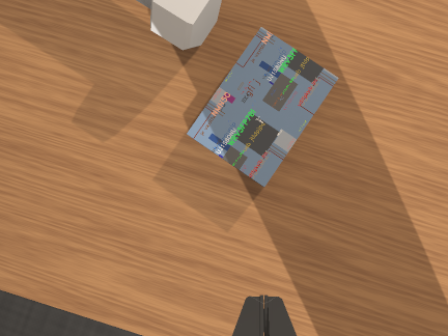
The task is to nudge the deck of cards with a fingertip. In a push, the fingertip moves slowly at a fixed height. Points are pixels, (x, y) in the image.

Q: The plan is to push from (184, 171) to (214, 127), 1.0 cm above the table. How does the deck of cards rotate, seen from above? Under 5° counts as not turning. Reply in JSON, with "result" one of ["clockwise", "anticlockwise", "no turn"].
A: {"result": "clockwise"}
